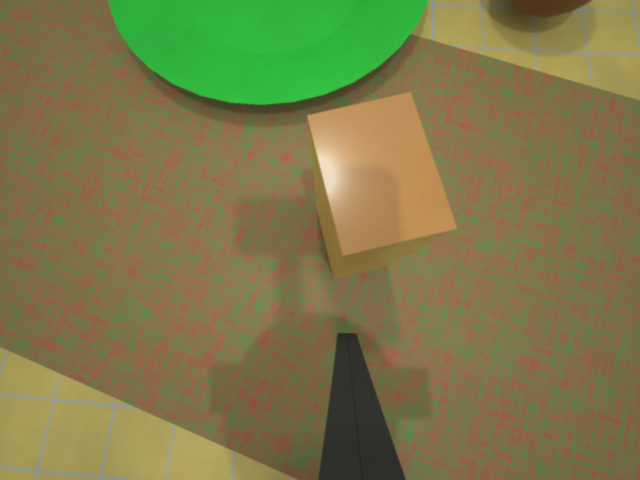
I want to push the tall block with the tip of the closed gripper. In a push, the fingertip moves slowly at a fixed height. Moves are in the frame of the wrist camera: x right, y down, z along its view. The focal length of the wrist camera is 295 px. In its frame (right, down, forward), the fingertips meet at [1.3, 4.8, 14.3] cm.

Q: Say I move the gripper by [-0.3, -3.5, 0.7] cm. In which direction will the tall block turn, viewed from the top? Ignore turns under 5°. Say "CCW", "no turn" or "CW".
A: CW

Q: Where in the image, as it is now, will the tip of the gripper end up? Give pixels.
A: [338, 264]

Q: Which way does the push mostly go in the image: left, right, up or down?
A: up

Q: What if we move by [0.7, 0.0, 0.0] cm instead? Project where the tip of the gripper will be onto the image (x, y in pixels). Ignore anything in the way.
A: [361, 338]

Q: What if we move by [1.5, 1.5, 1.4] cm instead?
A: [372, 357]
